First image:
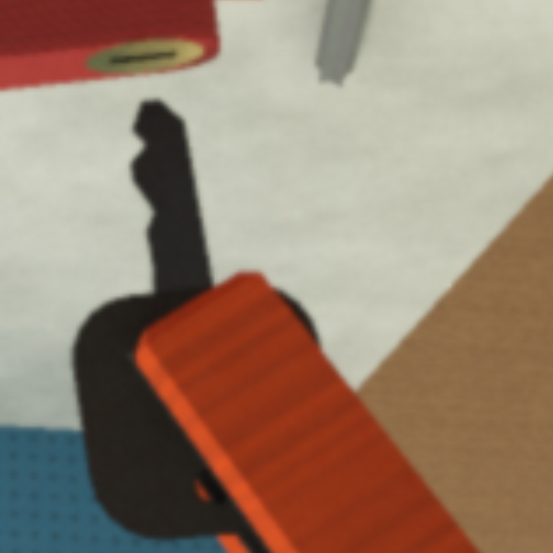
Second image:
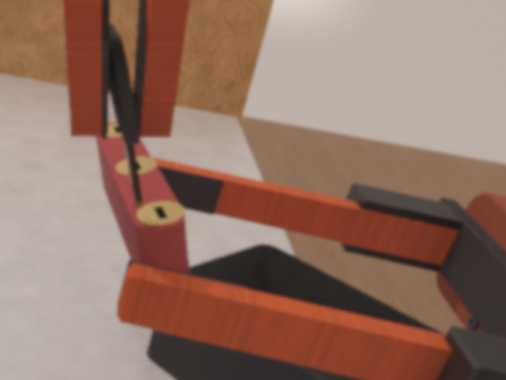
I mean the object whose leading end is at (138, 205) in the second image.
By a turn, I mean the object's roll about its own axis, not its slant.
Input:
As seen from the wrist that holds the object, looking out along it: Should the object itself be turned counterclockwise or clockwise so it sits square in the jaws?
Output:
clockwise
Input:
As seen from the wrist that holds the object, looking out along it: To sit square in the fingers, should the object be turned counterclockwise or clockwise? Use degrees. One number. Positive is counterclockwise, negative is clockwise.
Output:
-9
